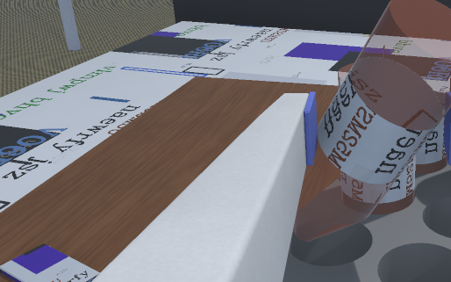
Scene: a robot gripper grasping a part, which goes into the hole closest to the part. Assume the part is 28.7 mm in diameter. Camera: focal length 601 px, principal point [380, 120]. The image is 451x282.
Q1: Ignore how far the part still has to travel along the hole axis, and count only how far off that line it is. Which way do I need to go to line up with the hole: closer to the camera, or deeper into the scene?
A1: Closer to the camera.
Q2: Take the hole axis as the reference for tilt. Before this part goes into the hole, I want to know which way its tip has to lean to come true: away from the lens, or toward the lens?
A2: Toward the lens
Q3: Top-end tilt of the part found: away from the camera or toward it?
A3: The top end is tilted 21° toward the camera.
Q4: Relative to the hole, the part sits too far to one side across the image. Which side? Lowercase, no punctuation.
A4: left
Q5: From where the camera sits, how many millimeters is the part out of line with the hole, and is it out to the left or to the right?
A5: 8.8 mm, to the left
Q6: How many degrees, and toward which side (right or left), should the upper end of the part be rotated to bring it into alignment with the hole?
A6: 24° to the left
